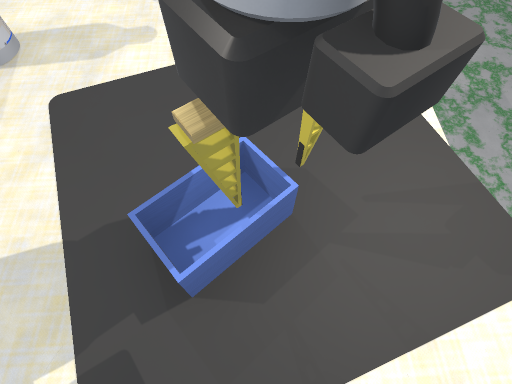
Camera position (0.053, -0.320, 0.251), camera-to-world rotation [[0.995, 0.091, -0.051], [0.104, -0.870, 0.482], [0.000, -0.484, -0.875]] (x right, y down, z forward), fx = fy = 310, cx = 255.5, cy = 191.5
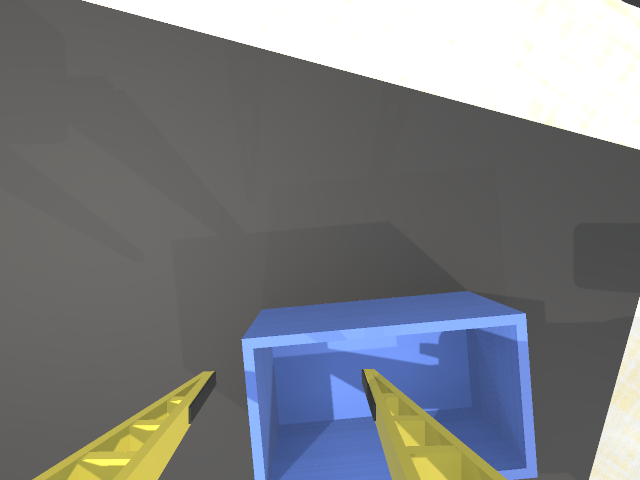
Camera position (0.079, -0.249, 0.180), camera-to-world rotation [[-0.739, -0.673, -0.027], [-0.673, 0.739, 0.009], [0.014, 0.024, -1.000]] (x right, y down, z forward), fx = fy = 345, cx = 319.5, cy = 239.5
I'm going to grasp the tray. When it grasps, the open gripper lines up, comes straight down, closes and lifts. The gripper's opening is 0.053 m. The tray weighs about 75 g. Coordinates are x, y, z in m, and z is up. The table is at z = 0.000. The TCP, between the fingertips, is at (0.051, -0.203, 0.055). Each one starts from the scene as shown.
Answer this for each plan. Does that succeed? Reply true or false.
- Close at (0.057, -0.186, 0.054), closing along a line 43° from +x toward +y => false
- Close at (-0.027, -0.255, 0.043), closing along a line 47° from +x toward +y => true
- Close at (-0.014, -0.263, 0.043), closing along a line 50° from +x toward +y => true
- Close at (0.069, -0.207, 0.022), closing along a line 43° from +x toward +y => false
